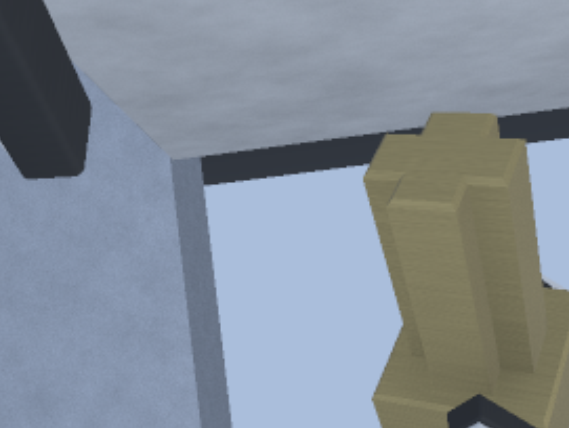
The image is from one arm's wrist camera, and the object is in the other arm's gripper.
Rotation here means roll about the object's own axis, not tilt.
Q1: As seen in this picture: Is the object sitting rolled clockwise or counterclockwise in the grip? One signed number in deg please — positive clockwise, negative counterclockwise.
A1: 19

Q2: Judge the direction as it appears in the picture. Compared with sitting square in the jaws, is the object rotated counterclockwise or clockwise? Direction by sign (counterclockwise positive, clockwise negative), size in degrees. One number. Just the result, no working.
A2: -19

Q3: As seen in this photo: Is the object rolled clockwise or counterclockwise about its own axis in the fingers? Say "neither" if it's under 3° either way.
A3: Clockwise
